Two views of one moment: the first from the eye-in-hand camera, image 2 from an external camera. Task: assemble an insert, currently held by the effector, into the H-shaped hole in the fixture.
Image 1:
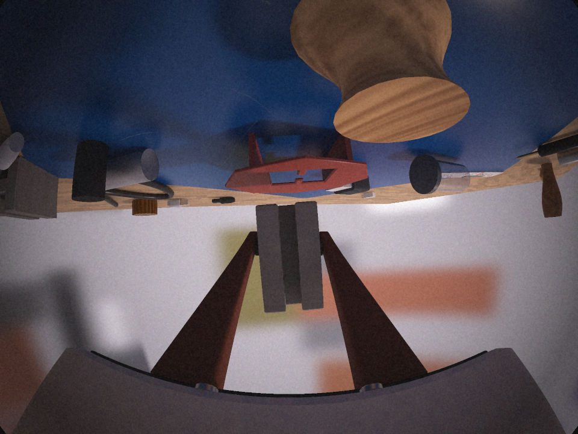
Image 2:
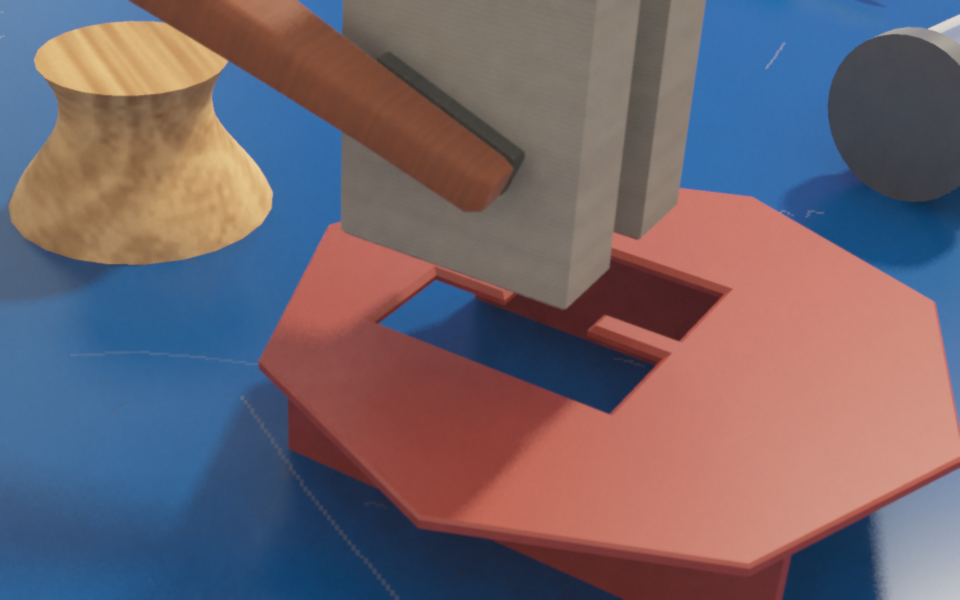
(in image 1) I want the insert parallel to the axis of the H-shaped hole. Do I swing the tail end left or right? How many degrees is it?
0.0°
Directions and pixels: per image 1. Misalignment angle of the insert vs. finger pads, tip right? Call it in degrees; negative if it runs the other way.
-4.3
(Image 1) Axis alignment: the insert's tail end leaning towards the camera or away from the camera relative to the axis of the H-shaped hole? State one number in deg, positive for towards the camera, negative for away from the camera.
0.0
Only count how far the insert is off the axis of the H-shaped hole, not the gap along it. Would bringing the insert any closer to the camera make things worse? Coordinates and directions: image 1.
Yes
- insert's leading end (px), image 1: (286, 205)
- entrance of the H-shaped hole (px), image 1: (300, 178)
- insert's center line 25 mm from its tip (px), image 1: (289, 248)
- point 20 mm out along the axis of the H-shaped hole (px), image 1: (303, 210)
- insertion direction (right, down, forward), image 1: [-0.07, -1.00, 0.05]
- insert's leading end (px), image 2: (513, 222)
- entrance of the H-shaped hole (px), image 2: (554, 303)
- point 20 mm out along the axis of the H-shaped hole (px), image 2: (566, 175)
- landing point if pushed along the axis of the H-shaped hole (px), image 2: (505, 329)
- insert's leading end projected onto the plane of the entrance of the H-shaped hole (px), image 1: (284, 178)
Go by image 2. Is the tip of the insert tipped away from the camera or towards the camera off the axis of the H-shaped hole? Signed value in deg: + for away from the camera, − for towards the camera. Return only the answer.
0.0
